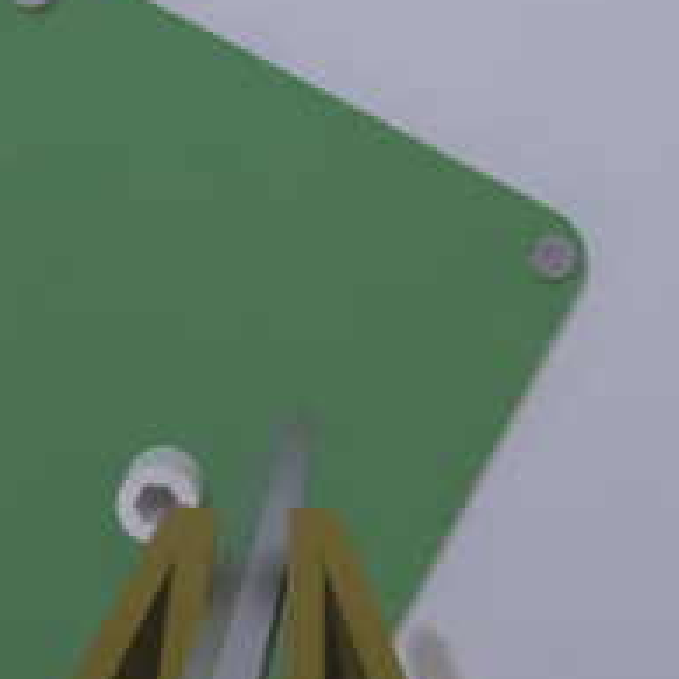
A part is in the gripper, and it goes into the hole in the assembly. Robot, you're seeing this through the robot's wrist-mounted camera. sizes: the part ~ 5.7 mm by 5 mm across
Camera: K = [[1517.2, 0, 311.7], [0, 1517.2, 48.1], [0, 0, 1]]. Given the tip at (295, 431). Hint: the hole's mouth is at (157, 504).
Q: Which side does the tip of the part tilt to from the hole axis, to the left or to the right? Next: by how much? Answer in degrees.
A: 3 degrees right
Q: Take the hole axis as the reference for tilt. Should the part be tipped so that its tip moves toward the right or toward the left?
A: Its tip should move toward the left.
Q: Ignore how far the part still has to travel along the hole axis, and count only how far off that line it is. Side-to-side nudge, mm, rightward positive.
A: -13.6 mm
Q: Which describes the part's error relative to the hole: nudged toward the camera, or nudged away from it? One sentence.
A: It's nudged toward the camera.
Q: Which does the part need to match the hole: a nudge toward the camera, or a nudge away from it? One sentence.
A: It needs a nudge away from the camera.
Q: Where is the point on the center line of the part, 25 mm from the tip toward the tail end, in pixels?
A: (272, 512)
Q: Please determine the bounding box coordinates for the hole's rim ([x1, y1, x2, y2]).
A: [135, 484, 179, 525]
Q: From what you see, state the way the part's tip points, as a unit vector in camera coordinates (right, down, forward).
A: [0.07, -0.03, 1.00]
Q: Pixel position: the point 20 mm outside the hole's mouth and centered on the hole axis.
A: (136, 563)
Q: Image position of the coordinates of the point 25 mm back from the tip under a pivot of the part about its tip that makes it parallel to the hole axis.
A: (285, 518)
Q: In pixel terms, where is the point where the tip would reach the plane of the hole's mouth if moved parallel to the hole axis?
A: (306, 333)
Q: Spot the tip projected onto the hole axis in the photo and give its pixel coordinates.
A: (107, 647)
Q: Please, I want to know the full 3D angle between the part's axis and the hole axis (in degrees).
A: 3
